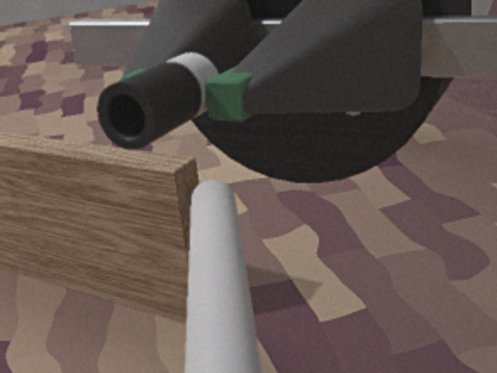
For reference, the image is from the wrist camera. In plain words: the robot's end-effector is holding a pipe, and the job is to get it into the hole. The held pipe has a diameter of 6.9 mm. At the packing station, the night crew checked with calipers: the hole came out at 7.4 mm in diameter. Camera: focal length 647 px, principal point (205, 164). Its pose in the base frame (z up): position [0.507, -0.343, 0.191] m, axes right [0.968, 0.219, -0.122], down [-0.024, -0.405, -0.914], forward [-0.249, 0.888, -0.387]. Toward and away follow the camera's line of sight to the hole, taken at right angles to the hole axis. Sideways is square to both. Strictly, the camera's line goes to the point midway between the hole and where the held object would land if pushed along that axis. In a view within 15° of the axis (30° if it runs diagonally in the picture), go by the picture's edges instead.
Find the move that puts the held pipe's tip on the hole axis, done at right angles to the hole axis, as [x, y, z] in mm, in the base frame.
[-15.3, 5.0, 12.2]
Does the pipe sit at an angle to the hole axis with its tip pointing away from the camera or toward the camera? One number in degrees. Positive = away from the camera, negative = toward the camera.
27
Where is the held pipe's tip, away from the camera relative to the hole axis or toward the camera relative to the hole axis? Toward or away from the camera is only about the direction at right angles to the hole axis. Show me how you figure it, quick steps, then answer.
Tip at (213, 200), hole at (125, 117)
Gap along the axis ≈ 1.8 mm
Pushed straight in, it lands at (218, 196)
Its miss has a component of 35.2 px toward the camera
Scale that way ≈ 4.88 px/mm
Offset = 35.2 / 4.88 = 7.2 mm
Answer: toward
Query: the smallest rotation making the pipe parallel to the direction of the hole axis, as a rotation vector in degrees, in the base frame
[3, -2, -29]
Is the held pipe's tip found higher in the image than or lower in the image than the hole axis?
lower
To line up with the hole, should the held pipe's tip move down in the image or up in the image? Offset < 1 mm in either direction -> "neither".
up
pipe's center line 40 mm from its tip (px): (221, 342)
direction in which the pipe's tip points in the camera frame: [-0.01, -0.29, 0.96]
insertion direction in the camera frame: [0.48, -0.35, 0.81]
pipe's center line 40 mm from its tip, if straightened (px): (38, 347)
